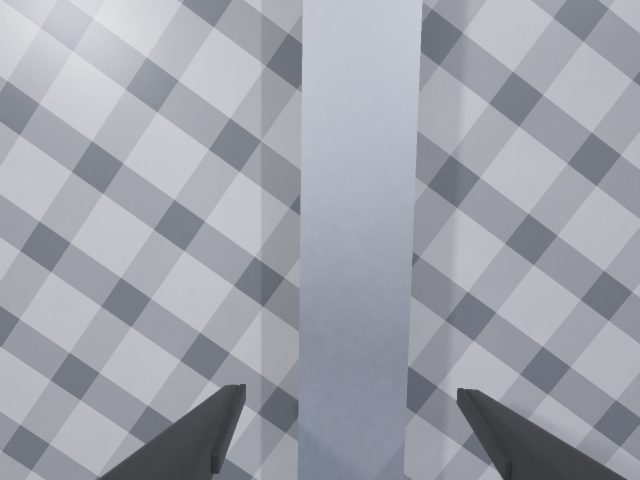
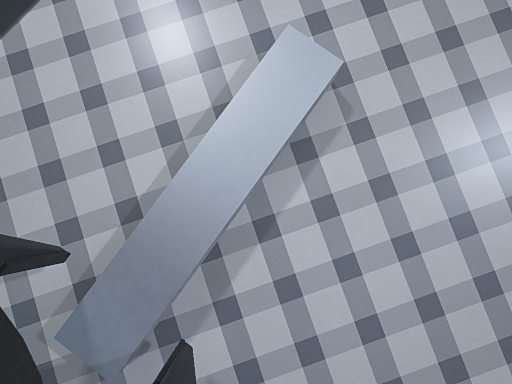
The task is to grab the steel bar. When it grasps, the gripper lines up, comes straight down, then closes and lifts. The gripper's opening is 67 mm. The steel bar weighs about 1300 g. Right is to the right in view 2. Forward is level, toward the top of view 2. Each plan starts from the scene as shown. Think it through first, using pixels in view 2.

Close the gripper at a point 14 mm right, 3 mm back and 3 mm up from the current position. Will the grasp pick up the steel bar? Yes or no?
Open fingertips: [92, 265] and [206, 352]
Their height above the table: 32 mm
Way in: clear.
Between the pads: nothing. They close 7 mm short of it.
Answer: No

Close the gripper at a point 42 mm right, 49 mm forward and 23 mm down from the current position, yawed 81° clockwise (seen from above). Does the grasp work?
Open fingertips: [191, 254] and [245, 147]
Their height above the table: 5 mm
Way in: a finger hits the steel bar at [186, 262].
Answer: No.

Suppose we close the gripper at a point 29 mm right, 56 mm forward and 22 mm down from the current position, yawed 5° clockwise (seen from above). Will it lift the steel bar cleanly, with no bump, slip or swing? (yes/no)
Open fingertips: [150, 150] and [240, 227]
Their height above the table: 7 mm
Way in: clear.
The fingers overlap it by 18 mm from their tips.
Width at the pads: 35 mm
Once gripped, the pads press on it head-on.
Weight: about 1300 g
Center of mass: [208, 196], 2 mm horizontally from the middle of where it's gripped
The pads can hold that.
Answer: yes

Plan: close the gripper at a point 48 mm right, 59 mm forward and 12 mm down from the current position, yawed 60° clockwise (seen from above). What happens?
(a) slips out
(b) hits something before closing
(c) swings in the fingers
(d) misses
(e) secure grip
Open fingertips: [220, 243] and [233, 118]
Their height above the table: 16 mm
Way in: a finger hits the steel bar at [228, 110].
Answer: b

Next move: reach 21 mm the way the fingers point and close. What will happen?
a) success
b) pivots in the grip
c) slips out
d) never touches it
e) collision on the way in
Open fingertips: [90, 254] and [188, 328]
Their height above the table: 7 mm
Way in: clear.
The fingers overlap it by 17 mm from their tips.
Width at the pads: 35 mm
Once gripped, the pads press on it head-on.
Weight: about 1300 g
Center of mass: [208, 196], 63 mm horizontally from the middle of where it's gripped
That's more twist than the pads can resist.
Answer: b
